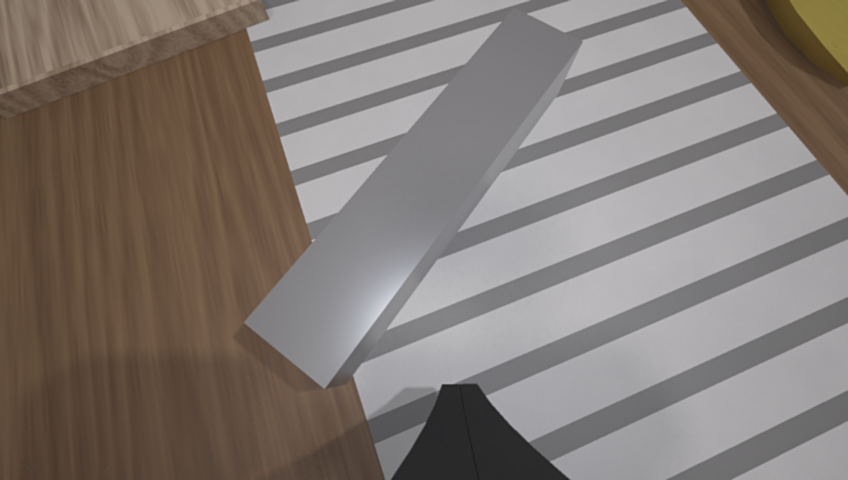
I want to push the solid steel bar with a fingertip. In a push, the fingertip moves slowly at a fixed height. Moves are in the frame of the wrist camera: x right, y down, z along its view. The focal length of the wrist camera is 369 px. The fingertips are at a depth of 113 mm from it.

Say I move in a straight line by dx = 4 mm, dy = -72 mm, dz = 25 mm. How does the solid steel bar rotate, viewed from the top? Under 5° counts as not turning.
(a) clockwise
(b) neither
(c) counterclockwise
b

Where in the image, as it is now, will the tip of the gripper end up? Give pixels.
[462, 174]

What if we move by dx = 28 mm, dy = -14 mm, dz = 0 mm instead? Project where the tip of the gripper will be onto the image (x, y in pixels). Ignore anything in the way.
[550, 351]

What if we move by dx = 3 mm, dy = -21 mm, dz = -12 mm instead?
[472, 337]
